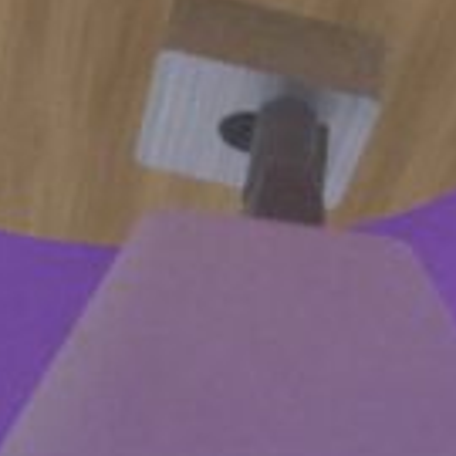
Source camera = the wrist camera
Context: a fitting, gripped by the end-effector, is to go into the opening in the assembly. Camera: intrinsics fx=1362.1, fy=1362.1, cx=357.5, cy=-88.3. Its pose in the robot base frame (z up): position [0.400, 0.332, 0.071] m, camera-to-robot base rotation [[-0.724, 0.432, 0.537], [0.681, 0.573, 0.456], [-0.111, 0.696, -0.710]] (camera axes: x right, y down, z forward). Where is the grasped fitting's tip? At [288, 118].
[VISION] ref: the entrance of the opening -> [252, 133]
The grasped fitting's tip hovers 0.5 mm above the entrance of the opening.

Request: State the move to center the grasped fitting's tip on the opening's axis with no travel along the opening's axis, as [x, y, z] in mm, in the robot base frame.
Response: [4.2, 0.2, 0.0]
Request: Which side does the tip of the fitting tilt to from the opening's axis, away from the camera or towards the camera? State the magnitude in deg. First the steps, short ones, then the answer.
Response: If it were straight, the fitting would be seen about 54° from end-on
It's seen about 45° from end-on
Its tail end leans 54 - 45 = 9° towards the camera, so its tip points away from the camera
Answer: 9 degrees away
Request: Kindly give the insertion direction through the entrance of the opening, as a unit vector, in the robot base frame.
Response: [0.00, 0.00, -1.00]
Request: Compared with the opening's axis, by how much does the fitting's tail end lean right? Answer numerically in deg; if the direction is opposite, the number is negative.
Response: 1
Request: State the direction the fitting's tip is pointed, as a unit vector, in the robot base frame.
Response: [0.14, 0.08, -0.99]
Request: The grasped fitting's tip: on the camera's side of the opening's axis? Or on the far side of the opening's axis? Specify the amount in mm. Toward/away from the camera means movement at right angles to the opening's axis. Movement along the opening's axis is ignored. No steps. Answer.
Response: 3.4 mm to the camera's side
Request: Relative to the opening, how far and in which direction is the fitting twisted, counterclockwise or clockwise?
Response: It's twisted 7° clockwise.
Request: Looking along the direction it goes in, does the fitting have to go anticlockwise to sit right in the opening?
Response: Yes
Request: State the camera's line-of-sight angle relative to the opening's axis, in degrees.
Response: 55
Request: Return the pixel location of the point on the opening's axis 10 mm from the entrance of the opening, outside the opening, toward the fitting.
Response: [229, 247]
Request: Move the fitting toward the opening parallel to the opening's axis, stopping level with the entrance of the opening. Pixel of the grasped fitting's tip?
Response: [289, 113]
